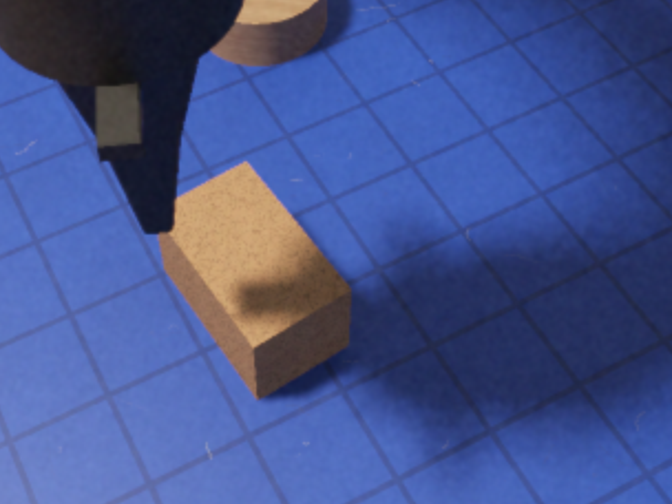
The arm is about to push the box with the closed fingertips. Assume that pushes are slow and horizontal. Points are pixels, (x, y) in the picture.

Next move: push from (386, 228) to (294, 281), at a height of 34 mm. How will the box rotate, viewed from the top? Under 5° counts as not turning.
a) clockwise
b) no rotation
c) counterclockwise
a
